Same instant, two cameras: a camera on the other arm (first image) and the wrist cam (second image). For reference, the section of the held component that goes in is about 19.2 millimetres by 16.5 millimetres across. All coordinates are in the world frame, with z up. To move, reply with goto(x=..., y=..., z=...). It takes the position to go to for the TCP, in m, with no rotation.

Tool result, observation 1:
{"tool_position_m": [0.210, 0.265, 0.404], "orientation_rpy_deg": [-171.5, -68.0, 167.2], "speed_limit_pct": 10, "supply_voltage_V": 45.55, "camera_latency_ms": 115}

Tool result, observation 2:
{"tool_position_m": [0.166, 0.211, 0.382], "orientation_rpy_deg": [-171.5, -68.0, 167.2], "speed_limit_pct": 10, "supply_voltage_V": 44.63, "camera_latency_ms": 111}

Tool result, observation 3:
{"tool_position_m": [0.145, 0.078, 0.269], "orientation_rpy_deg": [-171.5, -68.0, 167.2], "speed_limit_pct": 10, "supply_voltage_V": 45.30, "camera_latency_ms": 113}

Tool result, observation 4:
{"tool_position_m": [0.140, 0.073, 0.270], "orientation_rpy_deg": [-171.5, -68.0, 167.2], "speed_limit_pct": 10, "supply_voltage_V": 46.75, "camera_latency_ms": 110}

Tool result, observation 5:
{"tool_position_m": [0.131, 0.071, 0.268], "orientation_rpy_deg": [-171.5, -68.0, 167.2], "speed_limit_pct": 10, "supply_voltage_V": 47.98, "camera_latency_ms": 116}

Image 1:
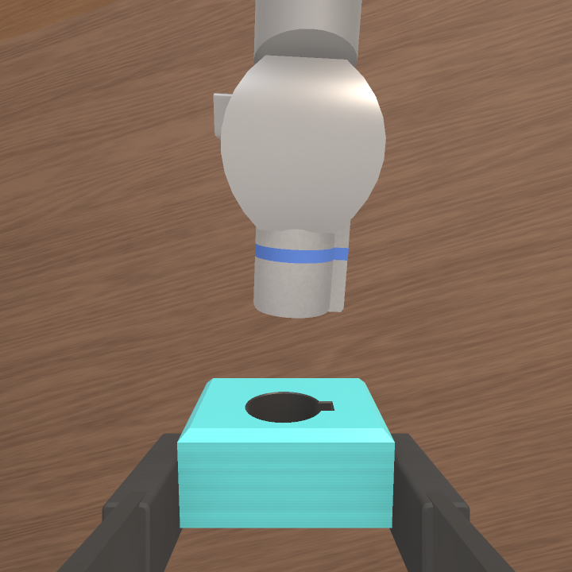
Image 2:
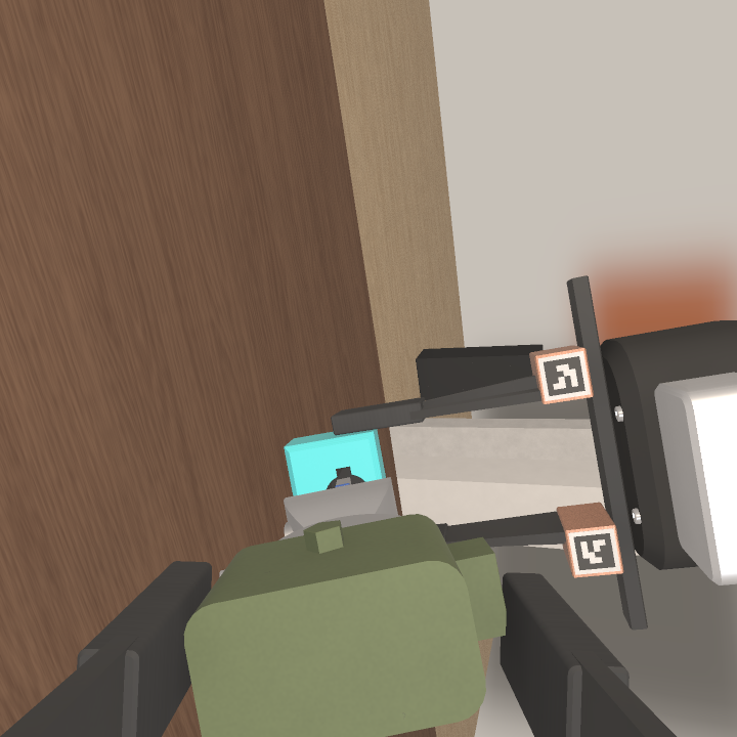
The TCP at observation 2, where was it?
[0.166, 0.211, 0.382]
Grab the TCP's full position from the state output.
[0.131, 0.071, 0.268]
